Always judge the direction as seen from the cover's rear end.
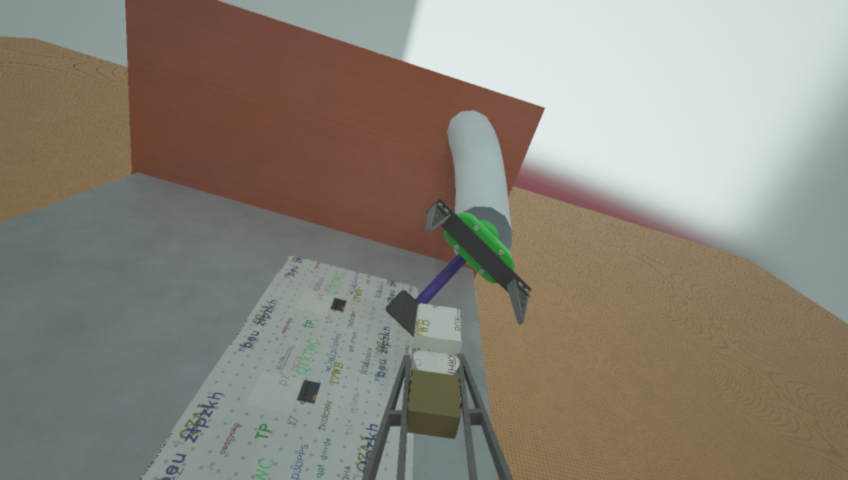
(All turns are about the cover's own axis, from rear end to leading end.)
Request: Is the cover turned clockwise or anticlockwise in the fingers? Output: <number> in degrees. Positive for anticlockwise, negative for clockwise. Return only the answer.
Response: -9
